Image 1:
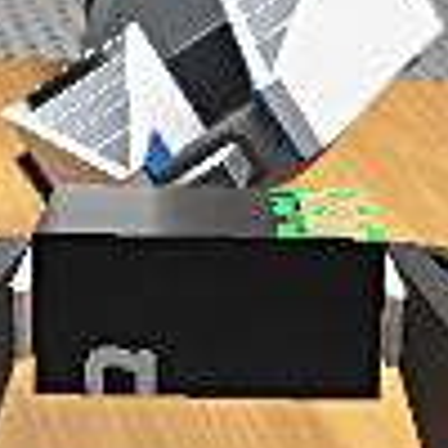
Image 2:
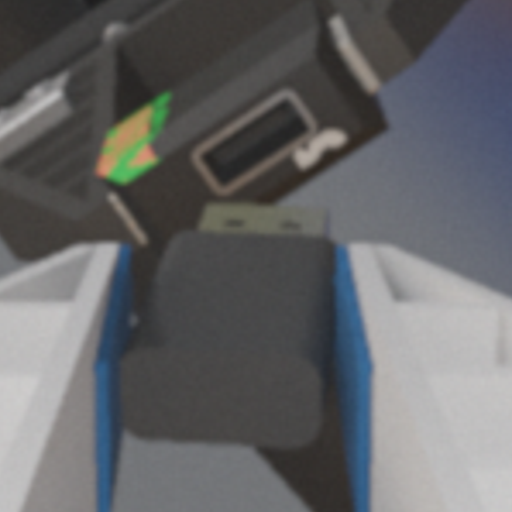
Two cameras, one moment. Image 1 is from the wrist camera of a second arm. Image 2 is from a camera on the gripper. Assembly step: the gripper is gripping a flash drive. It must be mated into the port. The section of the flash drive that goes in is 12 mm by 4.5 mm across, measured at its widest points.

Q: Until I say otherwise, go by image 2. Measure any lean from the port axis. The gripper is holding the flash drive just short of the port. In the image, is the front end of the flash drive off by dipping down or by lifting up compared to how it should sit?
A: up
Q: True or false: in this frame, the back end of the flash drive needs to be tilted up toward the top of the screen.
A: True
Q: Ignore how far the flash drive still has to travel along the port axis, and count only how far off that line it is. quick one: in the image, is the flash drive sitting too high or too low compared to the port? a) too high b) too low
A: b
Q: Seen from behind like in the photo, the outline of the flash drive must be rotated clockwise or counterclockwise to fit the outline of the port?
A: counterclockwise
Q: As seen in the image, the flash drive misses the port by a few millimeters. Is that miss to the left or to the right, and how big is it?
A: To the right, 1.0 mm
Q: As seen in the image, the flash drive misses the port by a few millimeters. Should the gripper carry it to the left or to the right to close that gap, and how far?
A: To the left, 1.0 mm
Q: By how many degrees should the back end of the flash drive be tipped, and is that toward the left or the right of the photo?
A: 7°, toward the right.
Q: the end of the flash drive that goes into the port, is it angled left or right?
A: right
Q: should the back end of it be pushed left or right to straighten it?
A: right
